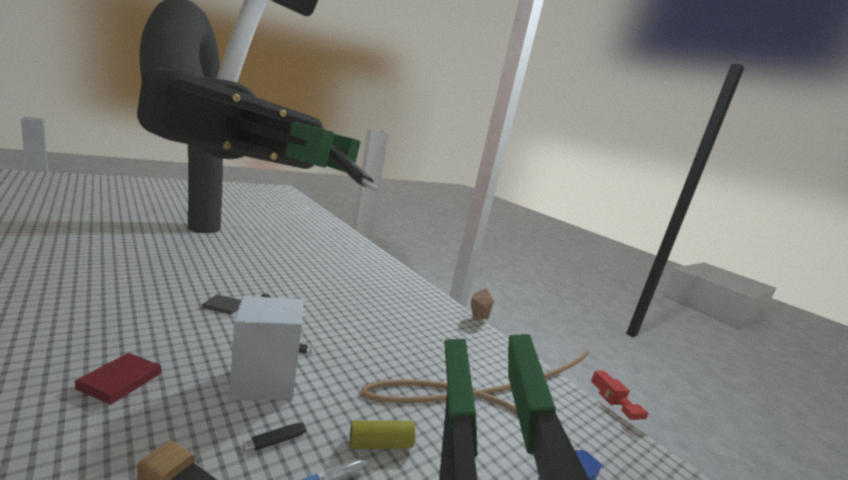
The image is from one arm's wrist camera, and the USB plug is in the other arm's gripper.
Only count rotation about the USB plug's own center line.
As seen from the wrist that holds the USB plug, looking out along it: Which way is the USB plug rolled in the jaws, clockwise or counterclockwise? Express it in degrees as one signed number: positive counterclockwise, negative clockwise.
+11.4
